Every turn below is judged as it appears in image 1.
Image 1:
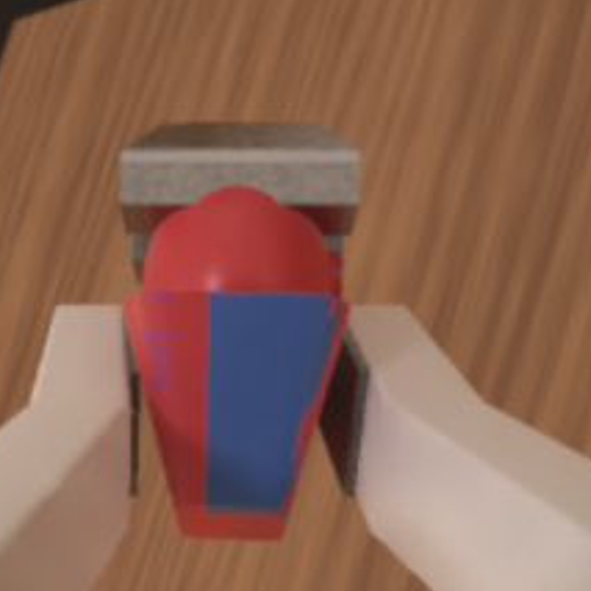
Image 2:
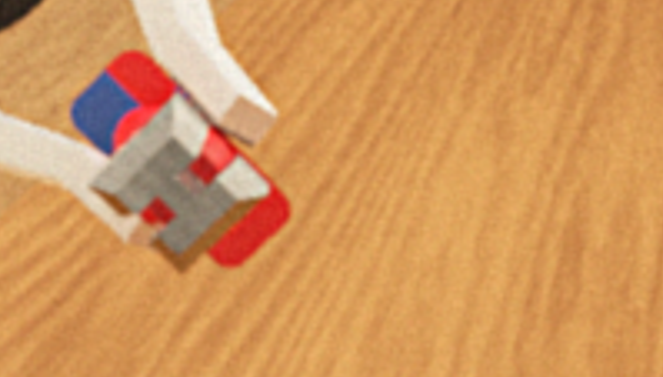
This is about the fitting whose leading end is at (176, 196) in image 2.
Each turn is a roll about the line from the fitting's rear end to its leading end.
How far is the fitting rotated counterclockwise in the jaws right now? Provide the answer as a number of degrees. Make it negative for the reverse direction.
+7
